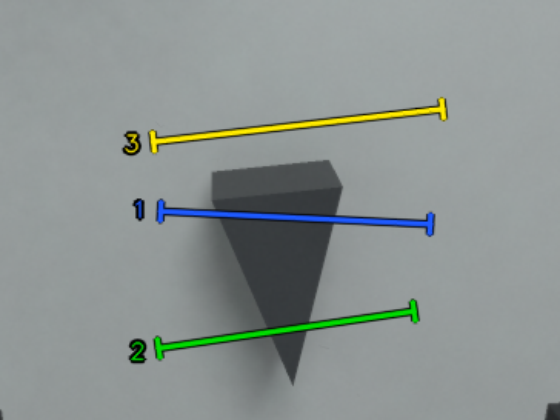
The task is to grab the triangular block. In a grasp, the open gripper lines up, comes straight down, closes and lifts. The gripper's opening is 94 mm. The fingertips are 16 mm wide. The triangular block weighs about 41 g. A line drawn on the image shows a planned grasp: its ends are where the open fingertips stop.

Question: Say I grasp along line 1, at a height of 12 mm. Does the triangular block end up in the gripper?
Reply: Yes
